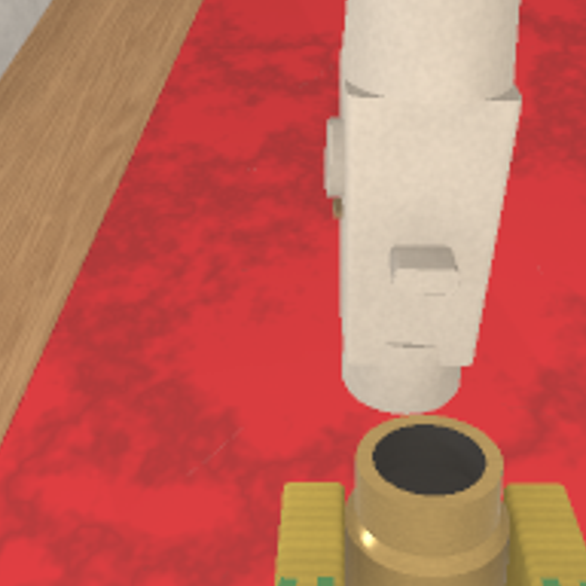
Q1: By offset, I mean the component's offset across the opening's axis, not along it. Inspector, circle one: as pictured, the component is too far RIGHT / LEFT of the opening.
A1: Left
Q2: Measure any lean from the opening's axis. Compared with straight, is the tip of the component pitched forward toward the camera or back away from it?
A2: The tip is pitched back away from the camera.
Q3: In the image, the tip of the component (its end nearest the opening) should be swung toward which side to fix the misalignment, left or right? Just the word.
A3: right
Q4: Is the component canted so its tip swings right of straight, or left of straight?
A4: Left
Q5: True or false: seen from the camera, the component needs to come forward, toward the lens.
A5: False
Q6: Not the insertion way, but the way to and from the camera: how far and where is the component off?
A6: 2.9 mm too close to the camera
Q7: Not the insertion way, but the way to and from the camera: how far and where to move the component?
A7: 2.9 mm farther from the camera
